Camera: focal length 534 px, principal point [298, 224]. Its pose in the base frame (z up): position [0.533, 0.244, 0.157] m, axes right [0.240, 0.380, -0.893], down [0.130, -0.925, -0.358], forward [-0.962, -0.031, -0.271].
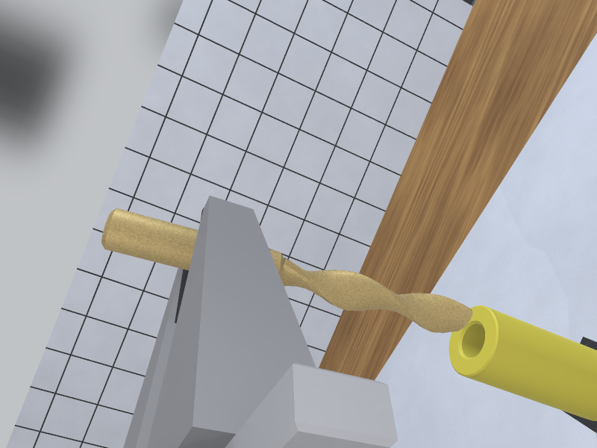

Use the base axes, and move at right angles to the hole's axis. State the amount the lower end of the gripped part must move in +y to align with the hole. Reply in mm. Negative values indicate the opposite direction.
-4.8
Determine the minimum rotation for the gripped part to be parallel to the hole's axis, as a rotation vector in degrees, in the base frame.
[-6, 4, 0]
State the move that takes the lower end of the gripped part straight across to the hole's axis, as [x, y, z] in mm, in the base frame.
[-9.5, -4.8, 0.0]
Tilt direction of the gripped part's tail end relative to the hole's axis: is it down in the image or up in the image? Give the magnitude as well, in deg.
down, 6°
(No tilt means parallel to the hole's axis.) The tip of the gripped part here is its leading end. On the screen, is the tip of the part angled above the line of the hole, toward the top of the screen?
Yes
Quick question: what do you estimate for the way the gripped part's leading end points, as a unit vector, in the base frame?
[0.08, 0.11, -0.99]
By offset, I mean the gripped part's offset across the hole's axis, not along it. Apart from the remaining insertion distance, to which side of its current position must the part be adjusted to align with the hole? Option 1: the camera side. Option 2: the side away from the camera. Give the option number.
2
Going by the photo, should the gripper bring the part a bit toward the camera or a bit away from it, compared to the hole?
A bit away from the camera, 9.9 mm.
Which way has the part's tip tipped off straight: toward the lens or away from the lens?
Toward the lens, by 5°.
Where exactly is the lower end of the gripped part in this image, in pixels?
[462, 320]
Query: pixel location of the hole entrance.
[471, 339]
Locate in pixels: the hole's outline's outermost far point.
[461, 335]
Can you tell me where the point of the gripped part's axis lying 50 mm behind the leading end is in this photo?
[259, 267]
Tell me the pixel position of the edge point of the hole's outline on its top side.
[477, 323]
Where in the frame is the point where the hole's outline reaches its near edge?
[481, 344]
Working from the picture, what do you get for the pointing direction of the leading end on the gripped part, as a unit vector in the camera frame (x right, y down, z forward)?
[0.94, 0.27, 0.19]
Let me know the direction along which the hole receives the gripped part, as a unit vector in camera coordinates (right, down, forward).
[0.89, 0.36, 0.27]
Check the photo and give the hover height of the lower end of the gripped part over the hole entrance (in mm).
11.4 mm
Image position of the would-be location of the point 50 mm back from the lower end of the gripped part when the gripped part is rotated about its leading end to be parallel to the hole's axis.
[269, 246]
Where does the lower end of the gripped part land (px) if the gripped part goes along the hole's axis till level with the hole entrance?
[500, 335]
